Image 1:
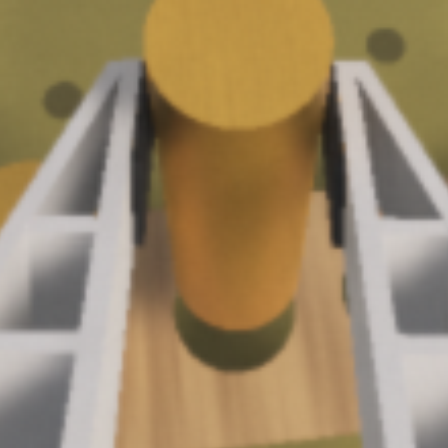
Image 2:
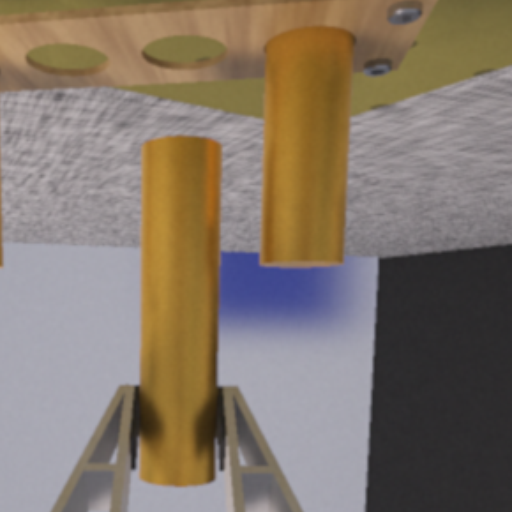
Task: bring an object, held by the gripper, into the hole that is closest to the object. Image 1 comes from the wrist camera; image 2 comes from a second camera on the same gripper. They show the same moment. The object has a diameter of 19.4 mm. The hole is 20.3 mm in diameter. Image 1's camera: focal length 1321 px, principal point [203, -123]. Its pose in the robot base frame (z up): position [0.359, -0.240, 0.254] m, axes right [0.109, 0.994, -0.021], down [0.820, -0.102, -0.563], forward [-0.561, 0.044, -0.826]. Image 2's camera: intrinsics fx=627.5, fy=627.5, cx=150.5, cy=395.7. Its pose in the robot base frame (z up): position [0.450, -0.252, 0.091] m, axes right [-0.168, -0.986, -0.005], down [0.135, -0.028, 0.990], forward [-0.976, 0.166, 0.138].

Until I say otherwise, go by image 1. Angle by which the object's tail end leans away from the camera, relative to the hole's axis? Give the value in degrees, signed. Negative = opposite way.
-1.9

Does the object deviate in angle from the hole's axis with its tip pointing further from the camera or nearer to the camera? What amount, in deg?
further, 1.9°

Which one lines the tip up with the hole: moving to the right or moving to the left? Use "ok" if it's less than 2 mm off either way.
ok

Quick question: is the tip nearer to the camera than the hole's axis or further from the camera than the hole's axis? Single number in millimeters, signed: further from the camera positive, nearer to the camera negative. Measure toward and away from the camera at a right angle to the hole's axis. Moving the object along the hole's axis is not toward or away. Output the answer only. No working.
0.7

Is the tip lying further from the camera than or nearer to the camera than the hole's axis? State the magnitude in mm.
further, 0.7 mm
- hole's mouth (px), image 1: [234, 309]
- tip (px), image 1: [236, 265]
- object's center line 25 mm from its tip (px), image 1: [237, 213]
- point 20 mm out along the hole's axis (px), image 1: [234, 271]
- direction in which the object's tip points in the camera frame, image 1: [0.02, 0.54, 0.84]
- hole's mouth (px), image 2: [184, 53]
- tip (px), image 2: [181, 147]
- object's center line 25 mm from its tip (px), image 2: [180, 254]
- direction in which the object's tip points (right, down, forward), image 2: [0.01, -0.99, -0.11]
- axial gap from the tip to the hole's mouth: 20.8 mm
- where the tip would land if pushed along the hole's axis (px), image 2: [182, 54]
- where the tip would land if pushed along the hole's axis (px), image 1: [236, 305]

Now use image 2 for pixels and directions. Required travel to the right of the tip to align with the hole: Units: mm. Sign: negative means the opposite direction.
0.4

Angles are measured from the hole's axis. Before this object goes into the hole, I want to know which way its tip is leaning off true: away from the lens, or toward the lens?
Away from the lens

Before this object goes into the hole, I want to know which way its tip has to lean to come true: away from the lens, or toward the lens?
Toward the lens
